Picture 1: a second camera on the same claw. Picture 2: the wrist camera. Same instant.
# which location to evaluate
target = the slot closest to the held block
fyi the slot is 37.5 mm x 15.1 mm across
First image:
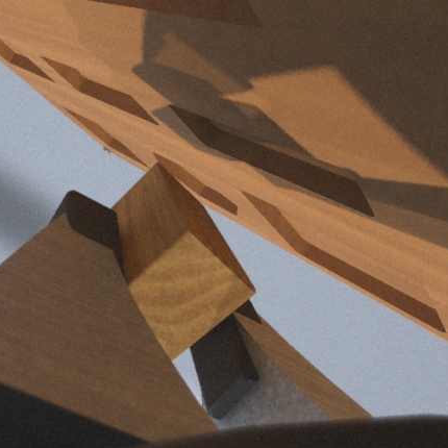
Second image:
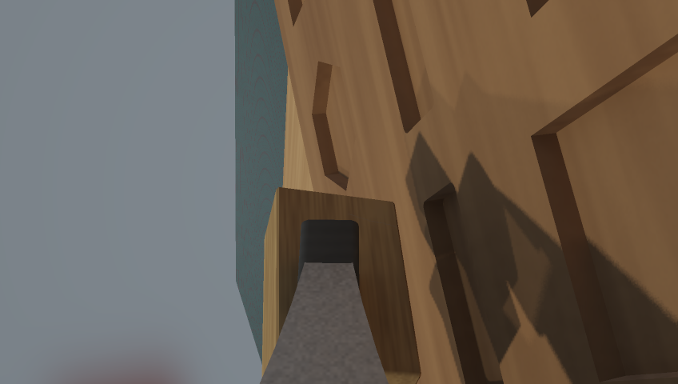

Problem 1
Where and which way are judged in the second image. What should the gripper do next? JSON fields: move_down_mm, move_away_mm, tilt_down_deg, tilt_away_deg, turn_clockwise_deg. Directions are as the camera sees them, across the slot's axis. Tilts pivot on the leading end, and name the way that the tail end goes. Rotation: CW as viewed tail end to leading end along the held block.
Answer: {"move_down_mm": 0.1, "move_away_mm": 4.3, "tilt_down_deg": 16, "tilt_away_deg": -3, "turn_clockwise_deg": 30}
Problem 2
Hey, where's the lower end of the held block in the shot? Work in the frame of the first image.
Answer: (198,214)
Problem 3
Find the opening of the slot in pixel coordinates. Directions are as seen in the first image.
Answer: (260,155)
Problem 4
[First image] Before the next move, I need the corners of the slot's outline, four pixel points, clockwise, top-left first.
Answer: (166,102), (351,171), (376,219), (203,144)
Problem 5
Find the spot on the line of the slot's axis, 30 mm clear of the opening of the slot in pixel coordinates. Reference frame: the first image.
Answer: (155,298)
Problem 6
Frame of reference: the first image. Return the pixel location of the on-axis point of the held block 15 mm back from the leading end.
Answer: (134,273)
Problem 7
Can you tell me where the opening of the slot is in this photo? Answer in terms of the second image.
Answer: (461,292)
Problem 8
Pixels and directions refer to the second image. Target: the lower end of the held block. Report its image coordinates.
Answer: (395,304)
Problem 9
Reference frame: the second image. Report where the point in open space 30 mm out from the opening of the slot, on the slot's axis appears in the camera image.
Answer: (300,323)
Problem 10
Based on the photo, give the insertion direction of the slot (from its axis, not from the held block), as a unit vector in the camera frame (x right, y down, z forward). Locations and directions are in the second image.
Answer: [0.95, -0.13, 0.30]
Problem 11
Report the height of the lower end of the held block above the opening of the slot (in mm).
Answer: 14.3 mm
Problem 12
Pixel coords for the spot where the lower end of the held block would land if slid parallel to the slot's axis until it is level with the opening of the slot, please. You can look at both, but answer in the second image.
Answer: (471,289)
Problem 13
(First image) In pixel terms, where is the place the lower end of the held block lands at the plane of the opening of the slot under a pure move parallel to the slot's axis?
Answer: (251,142)
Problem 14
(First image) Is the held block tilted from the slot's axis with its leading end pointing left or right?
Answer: right
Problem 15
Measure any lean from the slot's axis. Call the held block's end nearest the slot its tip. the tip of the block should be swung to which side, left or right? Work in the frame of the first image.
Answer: left
